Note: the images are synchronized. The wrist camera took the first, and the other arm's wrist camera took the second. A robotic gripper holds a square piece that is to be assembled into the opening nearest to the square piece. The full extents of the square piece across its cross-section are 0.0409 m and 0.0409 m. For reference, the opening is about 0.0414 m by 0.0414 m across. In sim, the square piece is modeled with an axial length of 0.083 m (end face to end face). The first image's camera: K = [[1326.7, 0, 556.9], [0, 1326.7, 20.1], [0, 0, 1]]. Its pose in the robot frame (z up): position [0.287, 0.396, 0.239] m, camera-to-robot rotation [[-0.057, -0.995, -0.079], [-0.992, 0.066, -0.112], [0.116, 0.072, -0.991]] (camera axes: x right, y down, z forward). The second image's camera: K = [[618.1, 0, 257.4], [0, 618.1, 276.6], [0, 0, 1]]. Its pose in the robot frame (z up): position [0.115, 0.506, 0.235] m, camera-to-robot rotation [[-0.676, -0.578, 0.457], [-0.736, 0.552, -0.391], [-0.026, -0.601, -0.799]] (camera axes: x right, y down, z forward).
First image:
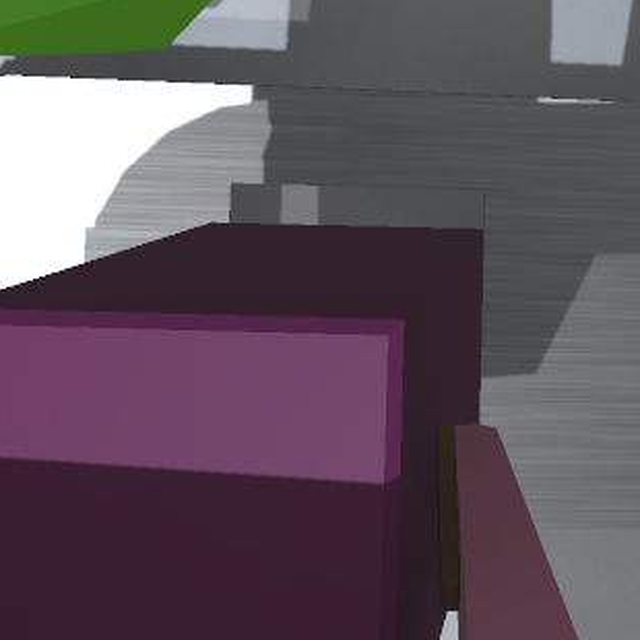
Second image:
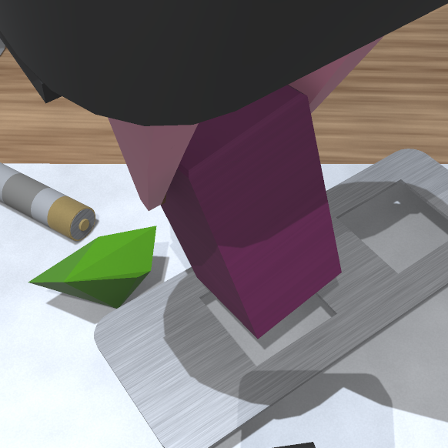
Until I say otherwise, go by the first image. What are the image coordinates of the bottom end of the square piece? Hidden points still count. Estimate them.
[344, 363]

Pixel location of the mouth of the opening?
[353, 311]

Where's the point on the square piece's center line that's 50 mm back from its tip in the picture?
[258, 452]

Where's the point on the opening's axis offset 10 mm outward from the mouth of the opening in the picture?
[351, 329]

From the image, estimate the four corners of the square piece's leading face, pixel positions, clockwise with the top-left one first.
[221, 229], [476, 235], [470, 498], [211, 491]

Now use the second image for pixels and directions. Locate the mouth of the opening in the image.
[267, 305]

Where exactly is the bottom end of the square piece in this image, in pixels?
[267, 276]

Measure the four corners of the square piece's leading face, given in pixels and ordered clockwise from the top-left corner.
[201, 279], [275, 224], [337, 274], [259, 336]

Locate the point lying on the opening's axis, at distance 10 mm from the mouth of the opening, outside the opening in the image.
[266, 291]

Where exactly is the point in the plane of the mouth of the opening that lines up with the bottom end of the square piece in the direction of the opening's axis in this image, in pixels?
[268, 308]

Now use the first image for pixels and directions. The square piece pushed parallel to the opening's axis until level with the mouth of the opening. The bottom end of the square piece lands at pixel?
[350, 319]

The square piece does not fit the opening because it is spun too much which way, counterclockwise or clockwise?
counterclockwise

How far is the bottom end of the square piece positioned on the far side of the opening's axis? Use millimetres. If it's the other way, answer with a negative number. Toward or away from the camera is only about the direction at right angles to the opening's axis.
1.5

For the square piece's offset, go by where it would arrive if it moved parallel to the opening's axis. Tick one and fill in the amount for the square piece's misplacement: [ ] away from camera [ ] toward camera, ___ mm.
Away from camera, 1.5 mm

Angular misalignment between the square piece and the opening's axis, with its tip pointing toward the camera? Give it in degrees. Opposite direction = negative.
-6.4

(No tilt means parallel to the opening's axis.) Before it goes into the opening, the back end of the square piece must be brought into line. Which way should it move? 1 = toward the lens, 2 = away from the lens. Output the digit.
2

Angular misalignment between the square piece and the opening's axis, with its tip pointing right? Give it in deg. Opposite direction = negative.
9.4
